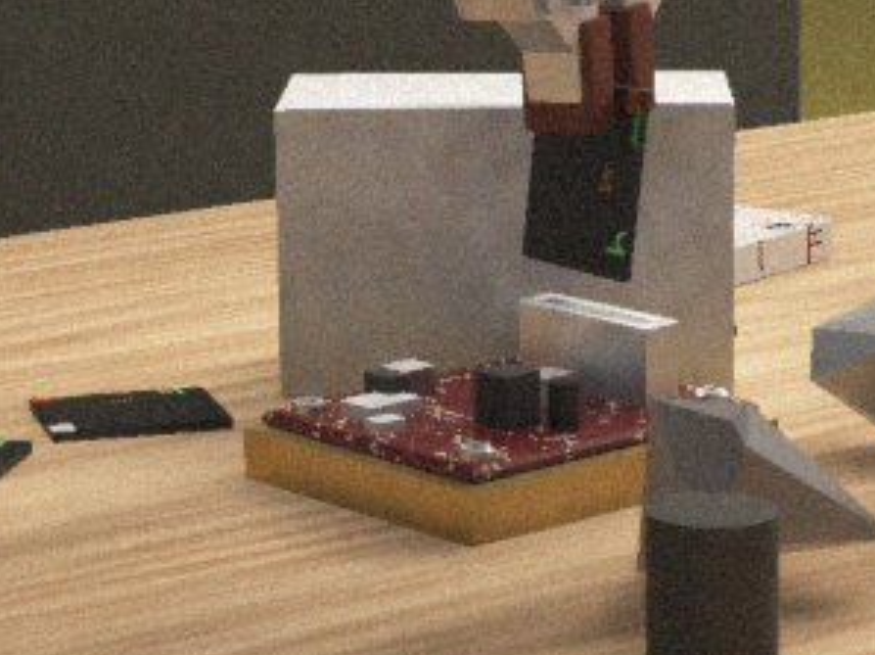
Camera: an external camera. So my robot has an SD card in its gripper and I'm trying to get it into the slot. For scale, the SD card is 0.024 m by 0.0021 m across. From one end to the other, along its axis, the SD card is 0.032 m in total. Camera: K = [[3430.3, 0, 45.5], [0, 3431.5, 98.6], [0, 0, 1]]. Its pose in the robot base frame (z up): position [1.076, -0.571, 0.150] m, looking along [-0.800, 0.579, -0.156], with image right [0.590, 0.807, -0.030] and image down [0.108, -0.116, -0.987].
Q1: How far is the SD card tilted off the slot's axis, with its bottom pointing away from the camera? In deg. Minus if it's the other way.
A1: -3
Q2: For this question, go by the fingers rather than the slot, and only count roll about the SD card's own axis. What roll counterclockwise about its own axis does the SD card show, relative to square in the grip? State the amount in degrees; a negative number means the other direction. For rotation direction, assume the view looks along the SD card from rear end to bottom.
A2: -17
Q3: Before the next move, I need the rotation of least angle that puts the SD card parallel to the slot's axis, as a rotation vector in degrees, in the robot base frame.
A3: [7, -2, 0]
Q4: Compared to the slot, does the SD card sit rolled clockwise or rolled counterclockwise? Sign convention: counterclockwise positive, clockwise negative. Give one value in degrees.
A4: -1
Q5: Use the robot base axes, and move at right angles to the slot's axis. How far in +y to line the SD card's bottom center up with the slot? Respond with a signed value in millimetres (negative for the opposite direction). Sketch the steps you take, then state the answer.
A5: Move right ≈ 3.6 mm, along [0.71, 0.71, 0.00]
Move away from the camera ≈ -7.7 mm, along [-0.71, 0.71, 0.00]
y: 3.6 × 0.71 + -7.7 × 0.71 = -2.9 mm
So: -2.9
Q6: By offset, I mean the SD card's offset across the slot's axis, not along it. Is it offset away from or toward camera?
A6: Away
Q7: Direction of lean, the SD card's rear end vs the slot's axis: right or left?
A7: right
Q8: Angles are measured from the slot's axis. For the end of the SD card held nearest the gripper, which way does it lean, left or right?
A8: right
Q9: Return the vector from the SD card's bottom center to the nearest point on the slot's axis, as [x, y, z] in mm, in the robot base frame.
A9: [8.0, -2.8, 0.0]
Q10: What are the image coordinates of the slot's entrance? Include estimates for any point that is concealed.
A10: (597, 308)
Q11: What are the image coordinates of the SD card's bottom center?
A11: (574, 269)
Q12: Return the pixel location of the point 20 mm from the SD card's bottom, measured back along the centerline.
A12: (587, 150)
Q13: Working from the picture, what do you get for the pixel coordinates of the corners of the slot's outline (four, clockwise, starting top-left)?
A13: (535, 298), (550, 295), (660, 319), (646, 322)
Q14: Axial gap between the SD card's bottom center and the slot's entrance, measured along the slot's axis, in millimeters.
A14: 5.1 mm
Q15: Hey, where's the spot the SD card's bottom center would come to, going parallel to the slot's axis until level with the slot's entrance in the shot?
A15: (575, 298)
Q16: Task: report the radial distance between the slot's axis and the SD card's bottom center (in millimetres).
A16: 8.5 mm
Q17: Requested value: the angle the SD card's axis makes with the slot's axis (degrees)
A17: 7 deg
